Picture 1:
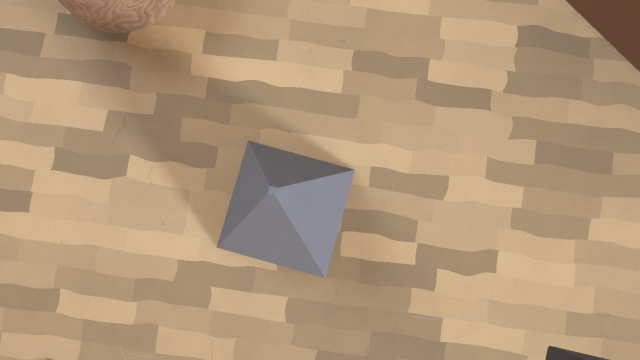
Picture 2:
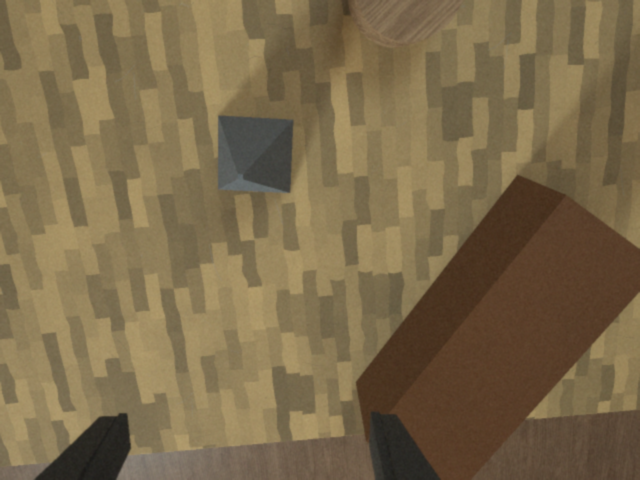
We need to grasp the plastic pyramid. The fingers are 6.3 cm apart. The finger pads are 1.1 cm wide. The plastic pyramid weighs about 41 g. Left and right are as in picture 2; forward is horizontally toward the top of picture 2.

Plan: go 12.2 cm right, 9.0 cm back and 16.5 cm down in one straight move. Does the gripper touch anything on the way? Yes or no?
Yes
